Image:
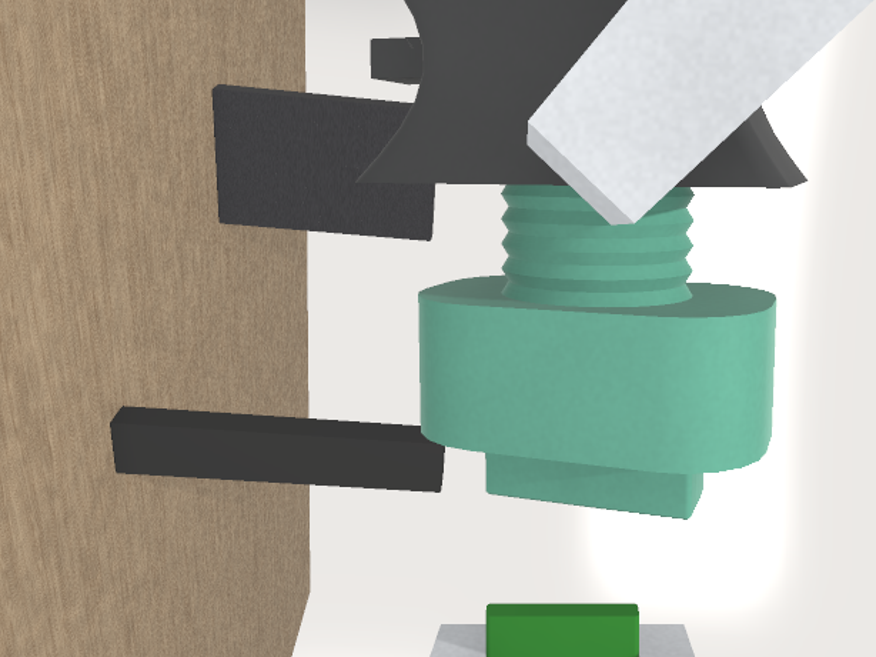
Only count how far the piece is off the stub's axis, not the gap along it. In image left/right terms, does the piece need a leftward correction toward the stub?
Yes

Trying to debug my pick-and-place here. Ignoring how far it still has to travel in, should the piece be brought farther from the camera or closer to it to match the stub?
Farther

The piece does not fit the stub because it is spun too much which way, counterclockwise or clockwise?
clockwise

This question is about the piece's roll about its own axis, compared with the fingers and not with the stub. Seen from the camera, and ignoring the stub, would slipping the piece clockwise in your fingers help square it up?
No

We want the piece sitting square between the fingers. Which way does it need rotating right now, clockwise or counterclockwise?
It needs rotating counterclockwise, by 18.4°.
